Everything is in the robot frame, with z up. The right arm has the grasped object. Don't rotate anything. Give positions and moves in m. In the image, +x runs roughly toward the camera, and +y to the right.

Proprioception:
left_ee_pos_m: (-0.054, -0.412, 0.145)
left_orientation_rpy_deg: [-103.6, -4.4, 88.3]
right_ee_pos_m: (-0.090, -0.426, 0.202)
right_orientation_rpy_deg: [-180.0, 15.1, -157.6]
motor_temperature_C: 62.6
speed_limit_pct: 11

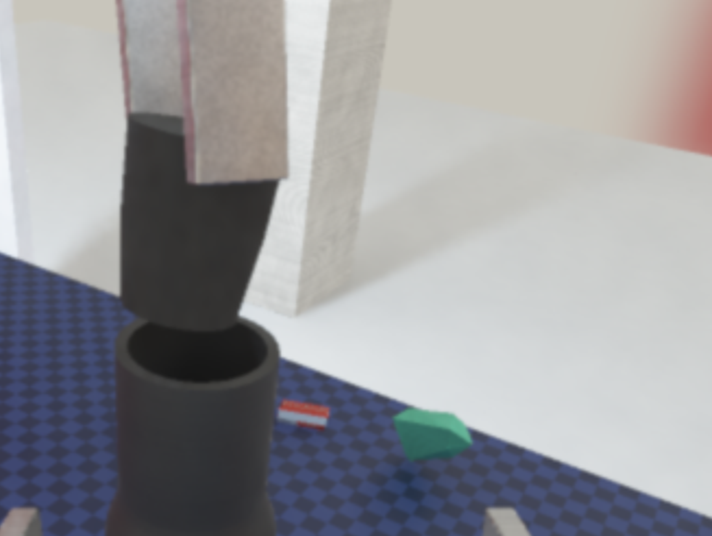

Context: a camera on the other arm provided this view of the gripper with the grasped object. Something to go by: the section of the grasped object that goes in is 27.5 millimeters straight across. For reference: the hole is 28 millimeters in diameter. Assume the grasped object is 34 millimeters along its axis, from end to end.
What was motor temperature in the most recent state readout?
62.6 C
